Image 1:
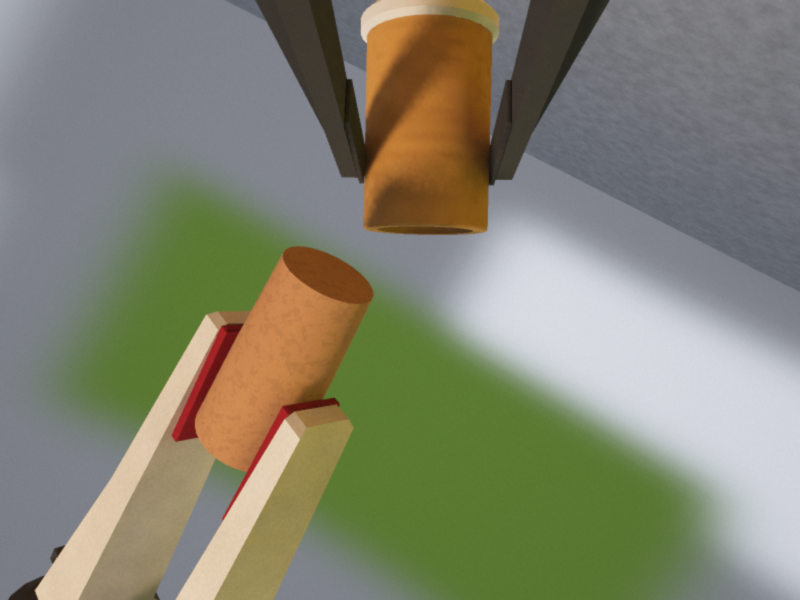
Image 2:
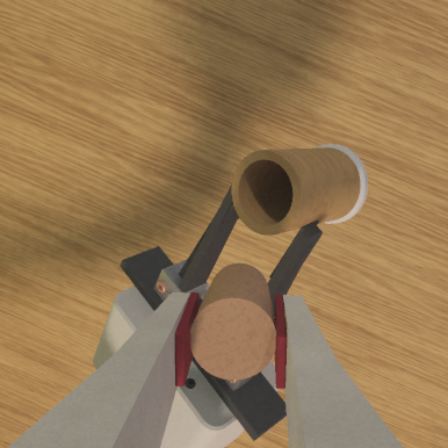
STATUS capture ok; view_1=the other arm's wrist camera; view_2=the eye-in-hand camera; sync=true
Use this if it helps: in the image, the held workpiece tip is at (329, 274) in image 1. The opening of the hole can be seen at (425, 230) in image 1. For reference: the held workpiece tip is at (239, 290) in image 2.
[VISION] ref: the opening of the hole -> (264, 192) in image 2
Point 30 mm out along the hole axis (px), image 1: (422, 351)
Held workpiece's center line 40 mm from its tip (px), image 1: (255, 416)
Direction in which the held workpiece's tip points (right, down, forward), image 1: [0.47, -0.80, -0.38]
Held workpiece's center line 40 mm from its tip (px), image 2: (234, 332)
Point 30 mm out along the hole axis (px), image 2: (210, 200)
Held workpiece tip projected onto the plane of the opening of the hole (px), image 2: (258, 284)
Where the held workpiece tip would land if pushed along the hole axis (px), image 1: (330, 218)
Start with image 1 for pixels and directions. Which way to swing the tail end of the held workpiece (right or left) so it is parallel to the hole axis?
Right
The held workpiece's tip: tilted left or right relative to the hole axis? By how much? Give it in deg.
Right, 26.0°
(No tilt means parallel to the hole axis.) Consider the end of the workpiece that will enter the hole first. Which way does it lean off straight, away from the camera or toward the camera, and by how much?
Toward the camera, 24.1°
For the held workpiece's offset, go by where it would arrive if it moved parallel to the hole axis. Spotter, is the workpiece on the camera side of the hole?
Yes
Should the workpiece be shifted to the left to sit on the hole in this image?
No
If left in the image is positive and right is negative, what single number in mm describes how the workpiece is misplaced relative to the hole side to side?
+21 mm
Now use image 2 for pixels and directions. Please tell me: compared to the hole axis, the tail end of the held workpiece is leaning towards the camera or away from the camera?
Towards
